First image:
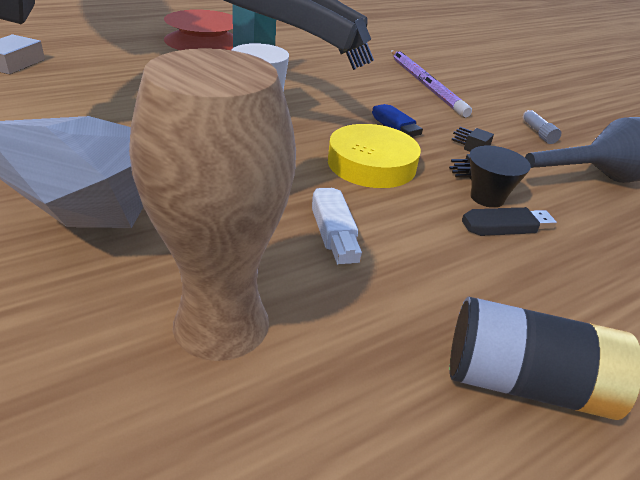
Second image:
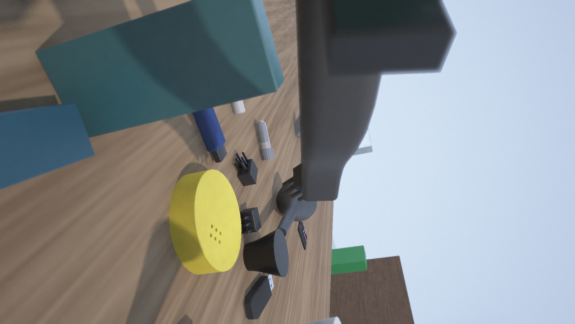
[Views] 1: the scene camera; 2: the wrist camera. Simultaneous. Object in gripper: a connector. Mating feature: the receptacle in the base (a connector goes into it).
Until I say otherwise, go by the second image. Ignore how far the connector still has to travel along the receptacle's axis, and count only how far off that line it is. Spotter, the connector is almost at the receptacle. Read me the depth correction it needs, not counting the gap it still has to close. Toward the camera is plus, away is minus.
-5.1 mm
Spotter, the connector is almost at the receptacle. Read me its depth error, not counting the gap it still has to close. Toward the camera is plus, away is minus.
+5.1 mm
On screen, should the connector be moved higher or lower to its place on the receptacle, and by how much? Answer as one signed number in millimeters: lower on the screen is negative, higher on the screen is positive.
-15.2 mm
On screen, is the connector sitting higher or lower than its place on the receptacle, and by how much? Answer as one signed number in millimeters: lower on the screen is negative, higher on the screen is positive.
+15.2 mm
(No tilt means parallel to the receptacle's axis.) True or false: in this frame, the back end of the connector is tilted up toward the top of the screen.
True
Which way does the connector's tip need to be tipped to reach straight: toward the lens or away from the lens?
Toward the lens, by 31°.
